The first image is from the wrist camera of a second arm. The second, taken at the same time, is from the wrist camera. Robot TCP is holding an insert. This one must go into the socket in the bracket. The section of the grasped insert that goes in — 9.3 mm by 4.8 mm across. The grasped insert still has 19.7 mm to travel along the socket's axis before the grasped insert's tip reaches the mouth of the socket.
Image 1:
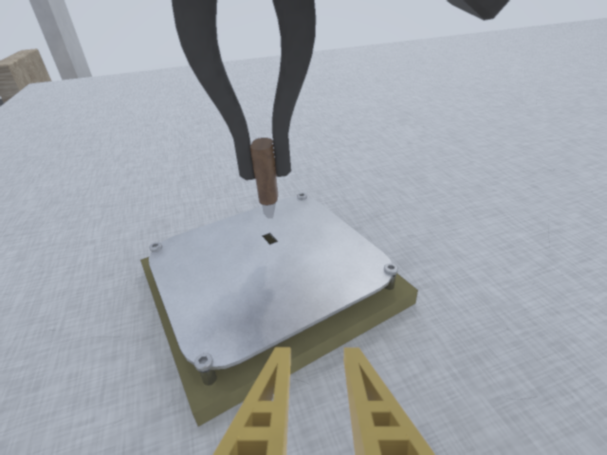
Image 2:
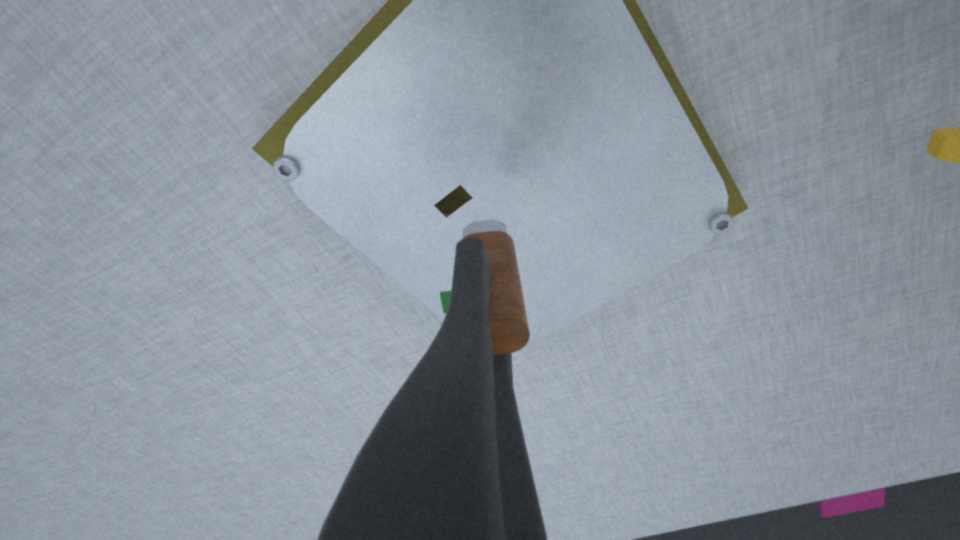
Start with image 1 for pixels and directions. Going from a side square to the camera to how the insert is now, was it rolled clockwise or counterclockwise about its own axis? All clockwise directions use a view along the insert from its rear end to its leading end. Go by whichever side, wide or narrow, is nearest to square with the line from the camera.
clockwise

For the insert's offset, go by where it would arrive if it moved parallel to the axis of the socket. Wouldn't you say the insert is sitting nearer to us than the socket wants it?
Yes

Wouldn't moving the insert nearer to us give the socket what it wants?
No

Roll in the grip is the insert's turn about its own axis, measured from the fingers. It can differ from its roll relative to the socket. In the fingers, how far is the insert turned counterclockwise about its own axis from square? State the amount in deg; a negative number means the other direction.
-10

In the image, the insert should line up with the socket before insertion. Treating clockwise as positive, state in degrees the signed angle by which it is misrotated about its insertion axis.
+34°

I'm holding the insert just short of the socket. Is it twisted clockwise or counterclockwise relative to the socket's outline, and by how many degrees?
Clockwise, 34 degrees.

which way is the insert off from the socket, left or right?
right

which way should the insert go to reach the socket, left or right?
left

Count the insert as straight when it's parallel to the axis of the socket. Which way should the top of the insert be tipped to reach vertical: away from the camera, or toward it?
away
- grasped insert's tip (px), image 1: [271, 215]
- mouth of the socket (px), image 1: [269, 238]
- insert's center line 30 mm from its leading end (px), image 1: [263, 155]
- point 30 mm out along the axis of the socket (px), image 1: [263, 186]
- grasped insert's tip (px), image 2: [484, 225]
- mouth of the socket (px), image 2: [453, 201]
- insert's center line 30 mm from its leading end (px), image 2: [491, 315]
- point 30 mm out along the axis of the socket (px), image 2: [445, 269]
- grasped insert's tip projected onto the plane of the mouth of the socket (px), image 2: [484, 185]
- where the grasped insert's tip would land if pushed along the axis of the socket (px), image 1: [275, 249]
